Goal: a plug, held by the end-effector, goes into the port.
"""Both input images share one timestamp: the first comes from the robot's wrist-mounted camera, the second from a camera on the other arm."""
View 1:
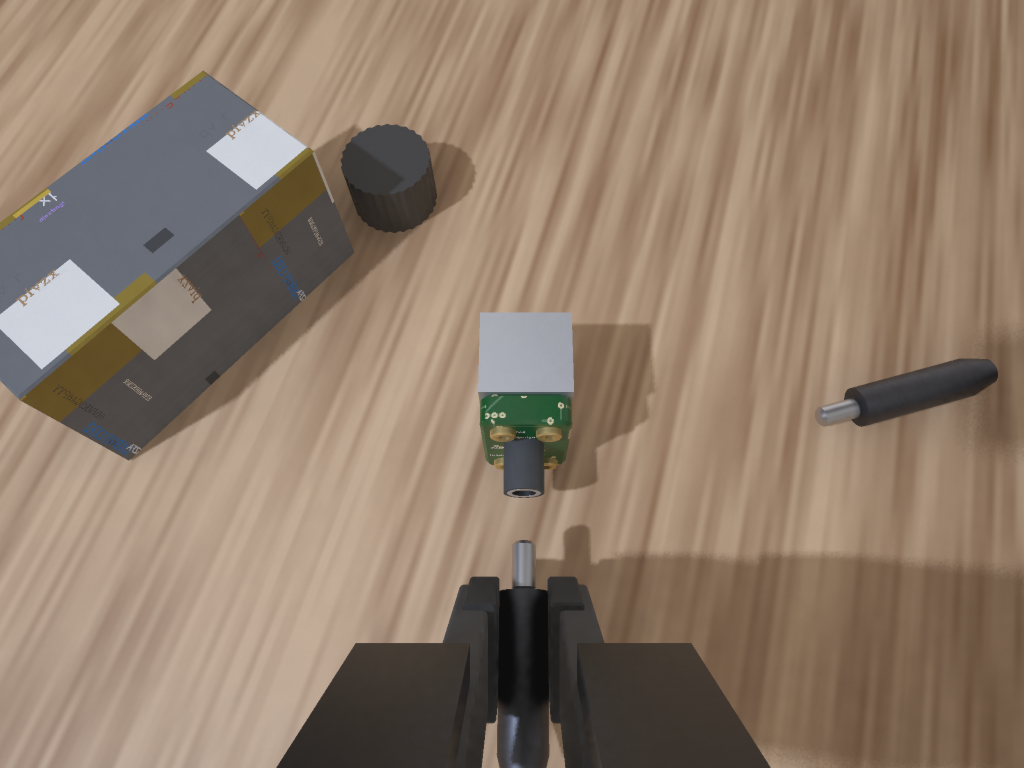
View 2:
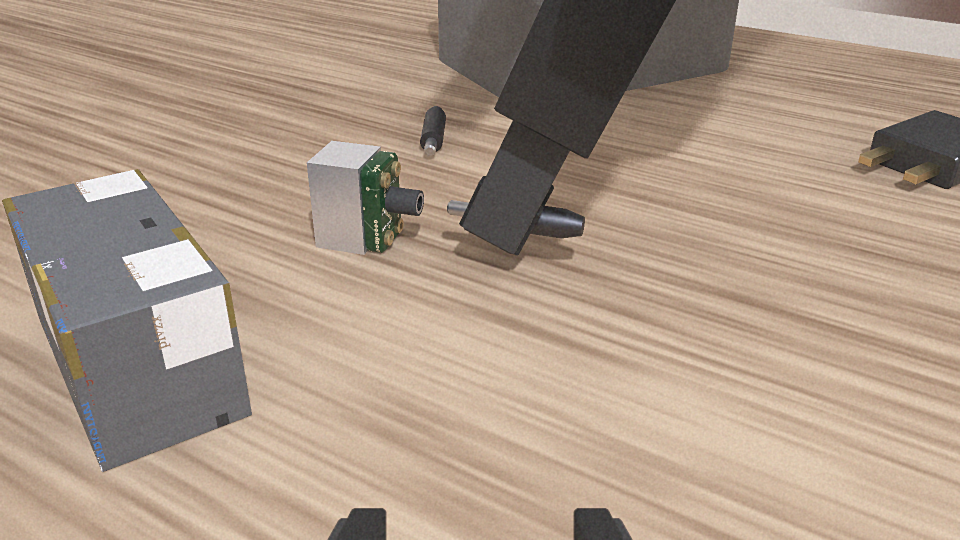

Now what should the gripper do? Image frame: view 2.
It's lined up and straight, so guide it straight in.
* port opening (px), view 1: [523, 493]
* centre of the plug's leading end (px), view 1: [523, 541]
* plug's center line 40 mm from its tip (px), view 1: [523, 735]
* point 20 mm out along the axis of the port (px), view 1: [523, 580]
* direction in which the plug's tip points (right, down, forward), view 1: [0.00, -0.92, 0.39]
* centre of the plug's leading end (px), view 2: [448, 207]
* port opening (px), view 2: [419, 203]
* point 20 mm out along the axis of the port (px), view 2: [470, 210]
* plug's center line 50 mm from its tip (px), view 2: [581, 226]
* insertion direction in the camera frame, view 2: [-0.96, -0.15, 0.24]
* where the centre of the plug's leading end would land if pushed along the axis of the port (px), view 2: [419, 203]
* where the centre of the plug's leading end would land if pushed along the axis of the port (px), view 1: [523, 492]
